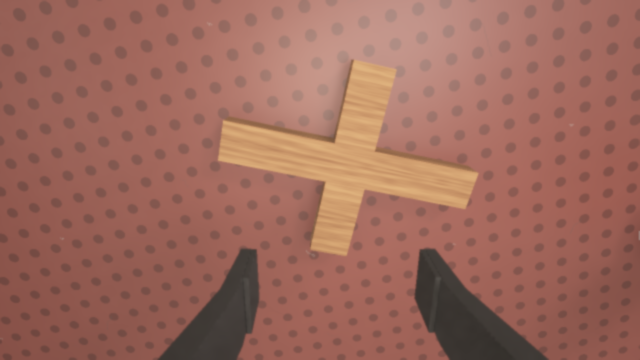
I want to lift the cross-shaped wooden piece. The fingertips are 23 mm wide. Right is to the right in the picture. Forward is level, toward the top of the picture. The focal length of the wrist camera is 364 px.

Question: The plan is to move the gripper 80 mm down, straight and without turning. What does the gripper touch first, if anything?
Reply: Nothing

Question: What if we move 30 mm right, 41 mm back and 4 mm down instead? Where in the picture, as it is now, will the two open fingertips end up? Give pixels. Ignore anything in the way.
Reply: [331, 348] and [472, 347]
